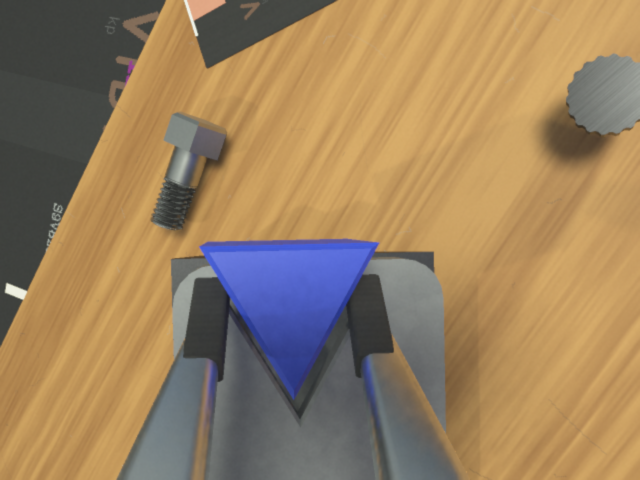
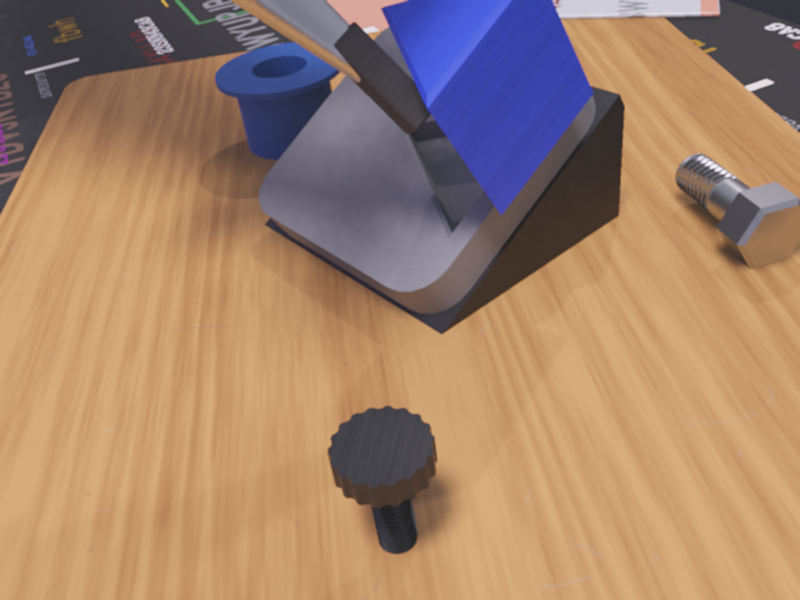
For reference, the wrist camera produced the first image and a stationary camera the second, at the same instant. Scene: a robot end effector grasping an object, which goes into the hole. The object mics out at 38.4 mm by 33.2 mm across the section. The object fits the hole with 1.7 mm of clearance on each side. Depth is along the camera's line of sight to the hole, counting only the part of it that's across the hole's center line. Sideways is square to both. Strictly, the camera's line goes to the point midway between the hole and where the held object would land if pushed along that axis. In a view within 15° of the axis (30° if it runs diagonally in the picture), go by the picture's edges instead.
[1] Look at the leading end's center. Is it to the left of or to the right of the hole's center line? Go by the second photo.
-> right
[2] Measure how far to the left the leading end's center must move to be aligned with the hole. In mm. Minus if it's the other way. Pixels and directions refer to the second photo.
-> 11
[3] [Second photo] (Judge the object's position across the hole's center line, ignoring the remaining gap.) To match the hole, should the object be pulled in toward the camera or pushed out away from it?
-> Pushed out
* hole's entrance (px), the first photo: [298, 330]
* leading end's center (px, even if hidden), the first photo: [278, 279]
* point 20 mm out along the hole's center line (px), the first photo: [305, 344]
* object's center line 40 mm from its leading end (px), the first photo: [291, 295]
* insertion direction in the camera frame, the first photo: [-0.13, -0.03, 0.99]
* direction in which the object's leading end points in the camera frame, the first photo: [-0.13, -0.03, 0.99]
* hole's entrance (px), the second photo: [466, 149]
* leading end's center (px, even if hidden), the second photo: [516, 143]
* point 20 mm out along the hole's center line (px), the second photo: [433, 100]
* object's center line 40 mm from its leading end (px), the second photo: [449, 32]
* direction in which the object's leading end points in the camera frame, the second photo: [0.46, 0.46, 0.76]
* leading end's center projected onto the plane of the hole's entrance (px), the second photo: [519, 149]
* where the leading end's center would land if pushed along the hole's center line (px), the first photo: [278, 279]
